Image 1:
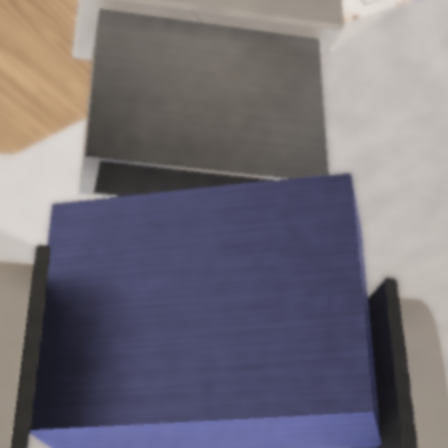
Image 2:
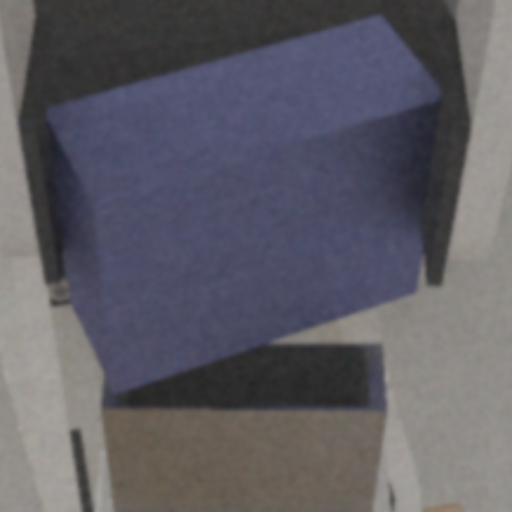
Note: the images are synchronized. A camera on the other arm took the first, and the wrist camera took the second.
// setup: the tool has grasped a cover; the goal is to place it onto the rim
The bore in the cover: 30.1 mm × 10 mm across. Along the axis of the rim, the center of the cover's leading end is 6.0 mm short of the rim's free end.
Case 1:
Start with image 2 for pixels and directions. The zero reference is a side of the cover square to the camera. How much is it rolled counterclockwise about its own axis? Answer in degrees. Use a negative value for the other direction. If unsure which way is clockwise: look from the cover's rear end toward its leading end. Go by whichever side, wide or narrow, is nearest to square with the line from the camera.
24

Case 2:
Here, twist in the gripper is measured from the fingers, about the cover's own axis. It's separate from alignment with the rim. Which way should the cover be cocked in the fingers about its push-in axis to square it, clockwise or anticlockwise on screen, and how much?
clockwise, 24°

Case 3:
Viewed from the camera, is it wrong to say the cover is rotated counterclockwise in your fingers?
No

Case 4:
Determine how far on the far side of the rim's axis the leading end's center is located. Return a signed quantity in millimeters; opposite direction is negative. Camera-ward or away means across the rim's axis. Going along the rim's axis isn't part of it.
4.9

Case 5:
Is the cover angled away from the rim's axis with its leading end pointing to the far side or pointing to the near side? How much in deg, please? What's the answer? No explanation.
0°

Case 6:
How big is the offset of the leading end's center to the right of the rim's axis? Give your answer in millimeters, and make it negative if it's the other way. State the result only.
-0.1

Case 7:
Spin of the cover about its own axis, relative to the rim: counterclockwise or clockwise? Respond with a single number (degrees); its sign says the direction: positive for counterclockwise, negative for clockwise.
24

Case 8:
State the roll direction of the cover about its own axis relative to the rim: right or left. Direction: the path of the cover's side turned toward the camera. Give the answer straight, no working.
Right
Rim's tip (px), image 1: [202, 188]
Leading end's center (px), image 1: [209, 214]
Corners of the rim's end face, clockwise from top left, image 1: [84, 156], [330, 183], [308, 217], [78, 193]
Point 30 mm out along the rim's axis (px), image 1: [199, 444]
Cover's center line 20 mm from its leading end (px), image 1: [208, 390]
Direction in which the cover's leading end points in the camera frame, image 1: [0.01, -0.84, 0.55]
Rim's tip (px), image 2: [244, 375]
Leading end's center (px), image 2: [243, 300]
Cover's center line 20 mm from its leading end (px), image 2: [245, 146]
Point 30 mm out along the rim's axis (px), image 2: [246, 148]
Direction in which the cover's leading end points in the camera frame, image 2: [0.01, 0.58, 0.81]
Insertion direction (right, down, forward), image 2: [0.01, 0.58, 0.81]
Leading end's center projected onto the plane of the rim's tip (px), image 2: [243, 339]
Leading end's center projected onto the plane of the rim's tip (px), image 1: [210, 168]
